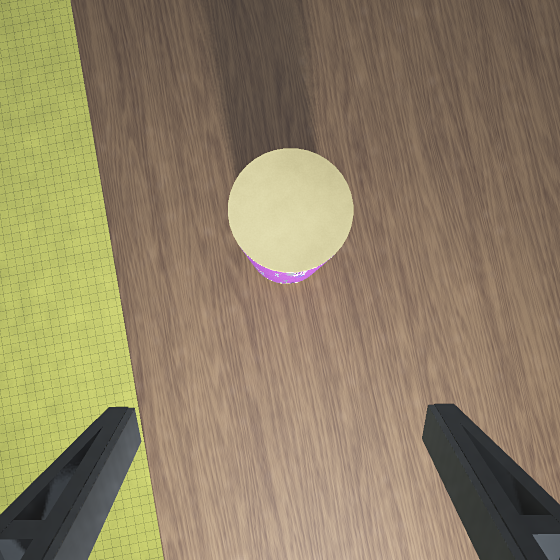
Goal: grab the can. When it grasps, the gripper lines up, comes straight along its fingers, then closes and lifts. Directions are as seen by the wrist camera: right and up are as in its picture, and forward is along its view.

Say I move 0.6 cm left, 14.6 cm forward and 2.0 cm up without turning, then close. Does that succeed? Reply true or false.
false
